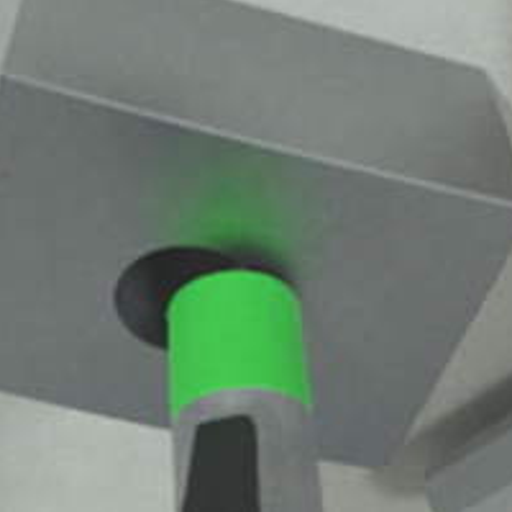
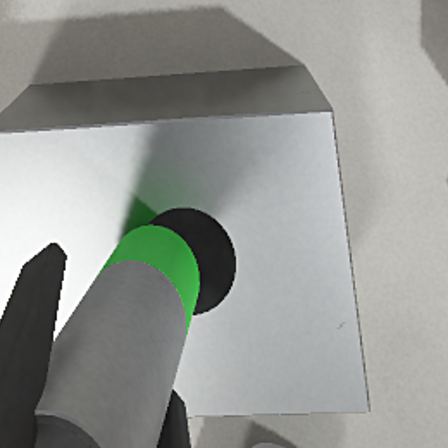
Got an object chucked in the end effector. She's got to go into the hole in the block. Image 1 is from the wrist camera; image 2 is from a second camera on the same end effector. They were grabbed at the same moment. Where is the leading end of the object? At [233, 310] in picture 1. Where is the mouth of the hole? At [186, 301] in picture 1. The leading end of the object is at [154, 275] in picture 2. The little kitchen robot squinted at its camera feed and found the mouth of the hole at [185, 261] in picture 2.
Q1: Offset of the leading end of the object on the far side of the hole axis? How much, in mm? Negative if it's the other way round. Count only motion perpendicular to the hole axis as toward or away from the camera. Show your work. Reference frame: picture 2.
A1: Picture 2: leading end at [154, 275], hole at [185, 261]
Picture 1: leading end at [233, 310], hole at [186, 301]
Let g be the gap along the axis, d the offset away from picture 2's camera, and s the offset to the right in picture 2
s ≈ -4.6 mm
In picture 2 it looks 2.4 mm out along the axis: 0.45 g + 0.89 d + 0.04 s = 2.4
In picture 1 it looks 0.9 mm out along the axis: 0.66 g - 0.67 d - 0.35 s = 0.9
Solving: g = 1.2 mm, d = 2.3 mm
=> 2.3
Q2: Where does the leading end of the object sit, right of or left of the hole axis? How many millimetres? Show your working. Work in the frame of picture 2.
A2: Leading end at [154, 275], hole at [185, 261]
Gap along the axis ≈ 1.3 mm
Pushed straight in, it lands at [155, 271]
Its miss has a component of 29.5 px left
Scale that way ≈ 6.36 px/mm
Offset = 29.5 / 6.36 = 4.6 mm
=> 4.6 mm left
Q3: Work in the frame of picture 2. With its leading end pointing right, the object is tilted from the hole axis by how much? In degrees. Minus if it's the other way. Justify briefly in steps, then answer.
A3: Leading end at [154, 275]
30 mm back along its center line: [105, 382]
If it were straight, that would be at [132, 429]
The difference has a component of 32.0 px left
At about 9.02 px/mm, that's 32.0 / 9.02 = 3.5 mm
Its tail end leans asin(3.5 / 30) = 7° that way, so its leading end points right
=> 7
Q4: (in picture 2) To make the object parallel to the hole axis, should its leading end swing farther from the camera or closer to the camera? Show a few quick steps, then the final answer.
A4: Leading end at [154, 275]
30 mm back along its center line: [105, 382]
If it were straight, that would be at [132, 429]
The difference has a component of 38.1 px closer to the camera
At about 9.86 px/mm, that's 38.1 / 9.86 = 3.9 mm
Its tail end leans asin(3.9 / 30) = 7° that way, so its leading end points farther from the camera
=> closer
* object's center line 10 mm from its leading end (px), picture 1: [239, 384]
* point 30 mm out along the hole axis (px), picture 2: [177, 406]
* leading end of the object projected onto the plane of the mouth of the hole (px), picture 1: [233, 302]
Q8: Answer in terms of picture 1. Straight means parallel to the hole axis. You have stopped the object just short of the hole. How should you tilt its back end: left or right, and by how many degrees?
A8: Left, 2°
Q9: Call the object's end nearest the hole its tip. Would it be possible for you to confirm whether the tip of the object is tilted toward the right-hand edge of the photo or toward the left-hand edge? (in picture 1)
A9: It is tilted toward the left-hand edge.
